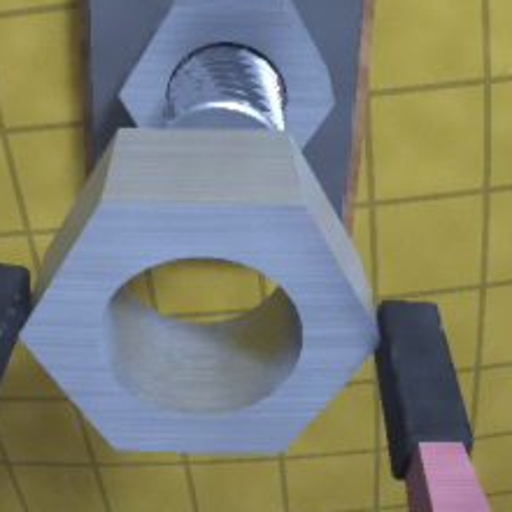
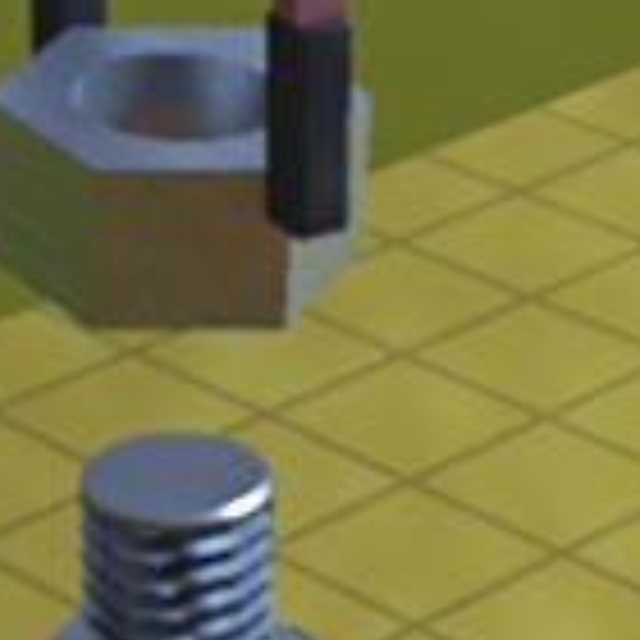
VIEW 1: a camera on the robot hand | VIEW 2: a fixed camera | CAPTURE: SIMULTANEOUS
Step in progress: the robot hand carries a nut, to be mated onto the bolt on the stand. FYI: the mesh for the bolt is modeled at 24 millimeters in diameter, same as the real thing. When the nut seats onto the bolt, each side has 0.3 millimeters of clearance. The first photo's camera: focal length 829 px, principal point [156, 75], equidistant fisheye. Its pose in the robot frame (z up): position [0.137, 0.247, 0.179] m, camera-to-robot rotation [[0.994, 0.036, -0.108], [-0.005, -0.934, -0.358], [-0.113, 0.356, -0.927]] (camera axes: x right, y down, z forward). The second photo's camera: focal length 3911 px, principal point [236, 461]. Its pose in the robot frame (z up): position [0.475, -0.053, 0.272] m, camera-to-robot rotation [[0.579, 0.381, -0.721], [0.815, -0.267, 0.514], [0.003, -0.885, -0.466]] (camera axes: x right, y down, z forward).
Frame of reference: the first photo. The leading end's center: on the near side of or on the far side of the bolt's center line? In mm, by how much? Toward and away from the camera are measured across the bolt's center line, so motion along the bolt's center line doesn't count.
0 mm
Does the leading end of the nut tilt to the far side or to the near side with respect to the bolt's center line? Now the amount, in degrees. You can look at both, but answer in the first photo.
far side, 1 degree
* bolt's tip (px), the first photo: [220, 165]
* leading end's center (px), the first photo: [202, 252]
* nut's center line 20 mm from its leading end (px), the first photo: [200, 340]
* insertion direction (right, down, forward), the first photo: [0.11, -0.36, 0.93]
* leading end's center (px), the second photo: [172, 255]
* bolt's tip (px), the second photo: [176, 472]
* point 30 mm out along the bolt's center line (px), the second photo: [175, 244]
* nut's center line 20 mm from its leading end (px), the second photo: [179, 99]
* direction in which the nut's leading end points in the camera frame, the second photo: [-0.05, 0.87, 0.50]
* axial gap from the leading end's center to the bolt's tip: 28 mm
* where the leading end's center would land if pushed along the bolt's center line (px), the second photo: [173, 467]
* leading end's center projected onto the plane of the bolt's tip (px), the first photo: [212, 163]
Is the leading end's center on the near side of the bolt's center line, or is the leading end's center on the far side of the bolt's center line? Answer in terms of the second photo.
far side
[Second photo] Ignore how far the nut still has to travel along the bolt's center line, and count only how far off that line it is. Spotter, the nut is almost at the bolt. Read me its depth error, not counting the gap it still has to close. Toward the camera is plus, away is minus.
-1 mm
